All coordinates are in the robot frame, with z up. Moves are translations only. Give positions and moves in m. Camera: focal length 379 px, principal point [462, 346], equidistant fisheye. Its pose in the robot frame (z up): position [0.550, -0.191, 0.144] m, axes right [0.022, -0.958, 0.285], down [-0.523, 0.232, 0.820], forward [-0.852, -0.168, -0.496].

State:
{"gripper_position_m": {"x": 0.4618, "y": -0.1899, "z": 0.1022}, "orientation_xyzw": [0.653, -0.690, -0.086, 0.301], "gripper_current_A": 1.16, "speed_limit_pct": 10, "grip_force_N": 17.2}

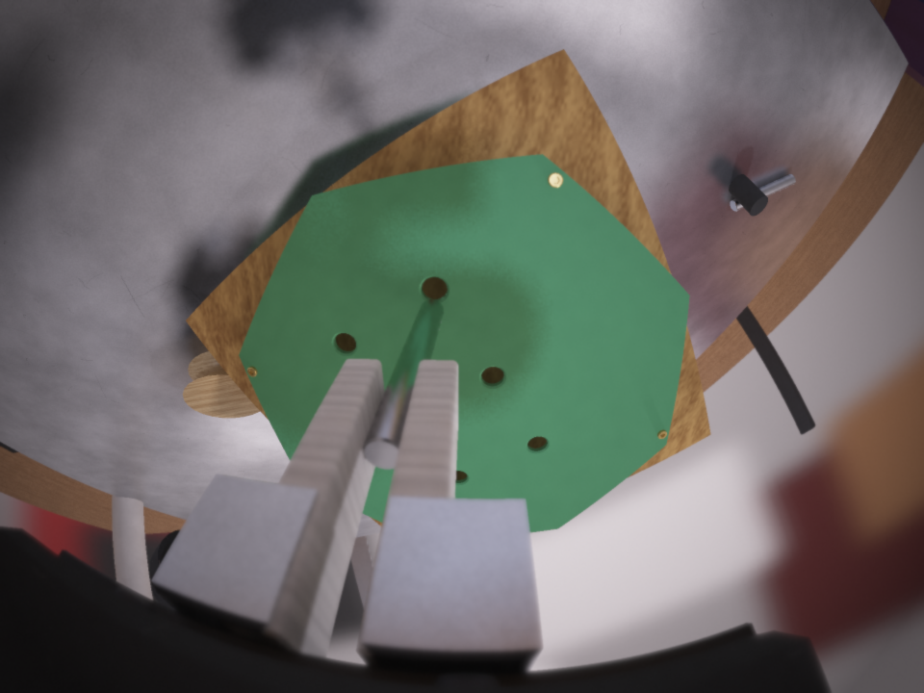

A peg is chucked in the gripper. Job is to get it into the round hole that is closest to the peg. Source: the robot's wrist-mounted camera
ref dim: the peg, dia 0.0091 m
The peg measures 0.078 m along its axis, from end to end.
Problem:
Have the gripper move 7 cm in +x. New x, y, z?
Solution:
{"x": 0.5318, "y": -0.1899, "z": 0.1022}
